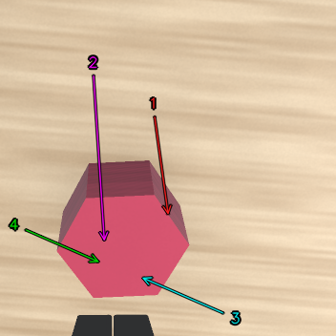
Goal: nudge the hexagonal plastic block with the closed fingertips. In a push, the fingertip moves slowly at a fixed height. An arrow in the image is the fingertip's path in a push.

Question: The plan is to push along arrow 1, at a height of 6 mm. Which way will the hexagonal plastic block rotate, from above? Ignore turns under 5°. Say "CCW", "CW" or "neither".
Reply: CW
